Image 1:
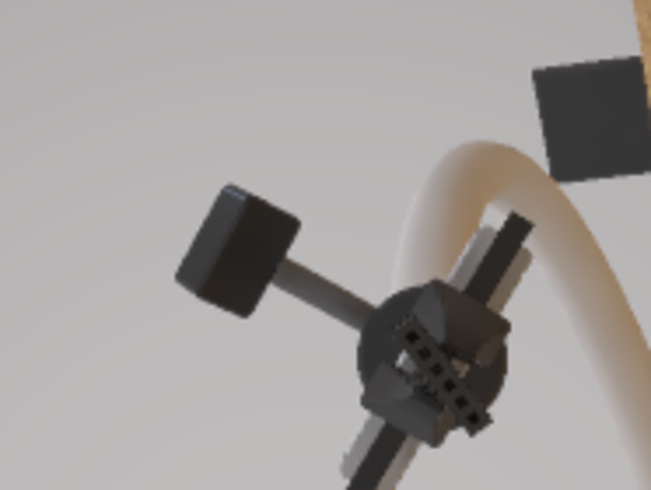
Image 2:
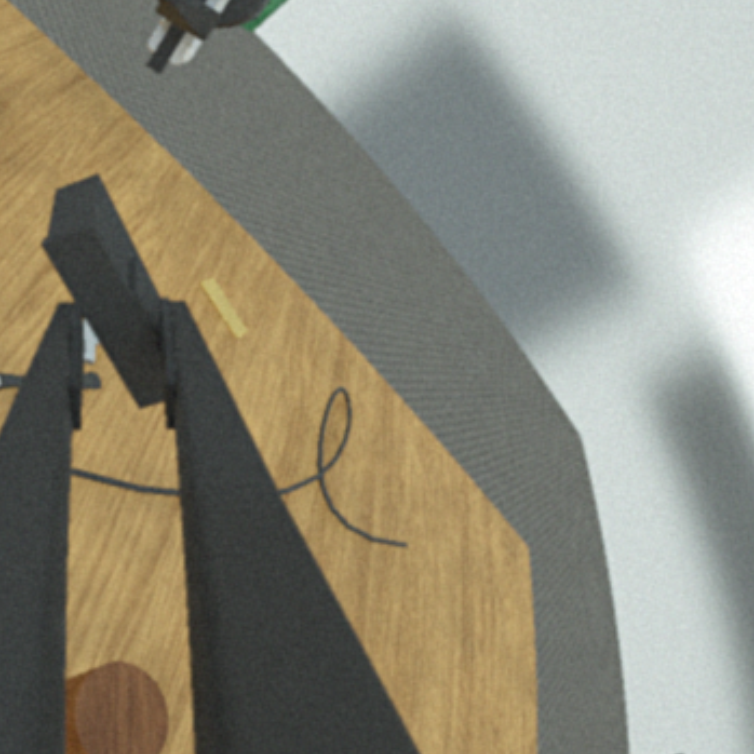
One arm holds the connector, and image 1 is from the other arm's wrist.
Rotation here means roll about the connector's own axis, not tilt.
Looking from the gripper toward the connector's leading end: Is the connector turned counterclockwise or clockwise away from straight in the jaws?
counterclockwise

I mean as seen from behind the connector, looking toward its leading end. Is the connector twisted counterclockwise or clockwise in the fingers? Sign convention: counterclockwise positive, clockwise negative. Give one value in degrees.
23

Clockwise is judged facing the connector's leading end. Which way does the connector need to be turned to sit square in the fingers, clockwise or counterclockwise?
counterclockwise
